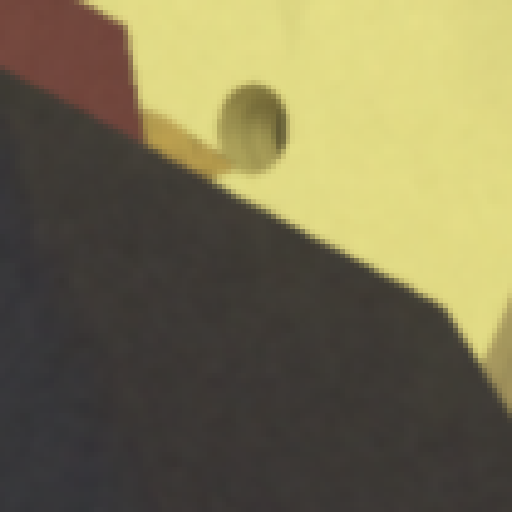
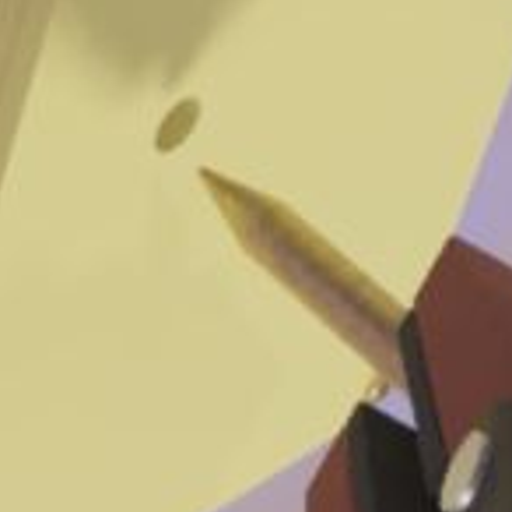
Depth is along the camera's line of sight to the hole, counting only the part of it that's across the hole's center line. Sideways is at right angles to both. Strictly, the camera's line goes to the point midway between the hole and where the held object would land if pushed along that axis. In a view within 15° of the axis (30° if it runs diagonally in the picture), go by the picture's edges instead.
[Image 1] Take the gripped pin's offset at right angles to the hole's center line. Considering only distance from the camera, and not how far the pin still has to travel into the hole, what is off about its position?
It is too close to the camera
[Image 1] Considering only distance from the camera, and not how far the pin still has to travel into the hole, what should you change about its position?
Move it farther from the camera
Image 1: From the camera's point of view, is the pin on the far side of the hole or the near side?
The near side
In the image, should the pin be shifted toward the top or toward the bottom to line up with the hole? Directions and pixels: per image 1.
Toward the top
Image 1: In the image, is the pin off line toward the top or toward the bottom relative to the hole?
Toward the bottom
